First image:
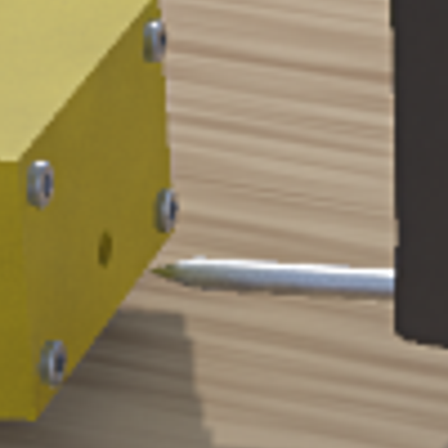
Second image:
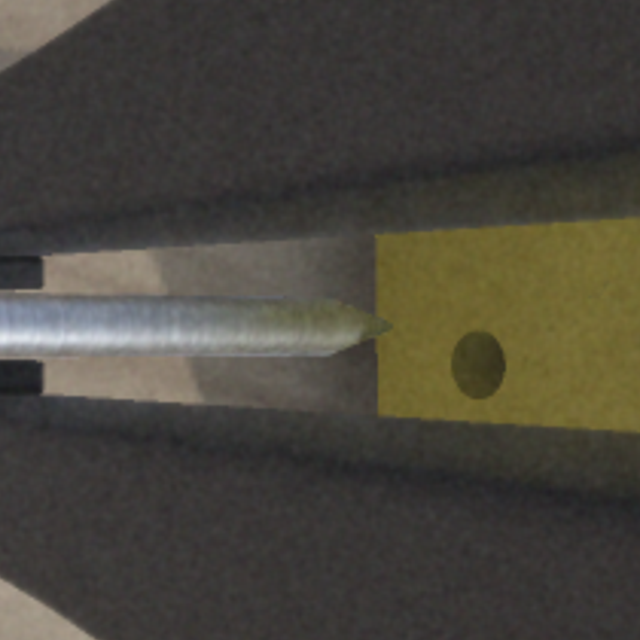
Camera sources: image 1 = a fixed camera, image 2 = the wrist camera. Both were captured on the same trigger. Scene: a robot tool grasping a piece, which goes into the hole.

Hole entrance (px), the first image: [105, 248]
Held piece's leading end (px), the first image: [151, 271]
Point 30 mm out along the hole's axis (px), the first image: [320, 262]
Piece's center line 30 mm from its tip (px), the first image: [368, 284]
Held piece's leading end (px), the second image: [389, 326]
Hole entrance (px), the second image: [478, 364]
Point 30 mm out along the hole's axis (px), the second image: [151, 368]
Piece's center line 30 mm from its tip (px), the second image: [46, 325]
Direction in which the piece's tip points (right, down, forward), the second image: [0.87, 0.00, 0.49]
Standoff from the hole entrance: 7.3 mm
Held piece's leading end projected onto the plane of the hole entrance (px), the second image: [462, 326]
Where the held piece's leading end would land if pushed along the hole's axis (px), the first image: [99, 267]
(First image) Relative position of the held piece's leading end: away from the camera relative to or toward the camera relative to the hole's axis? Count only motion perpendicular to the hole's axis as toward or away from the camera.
Toward
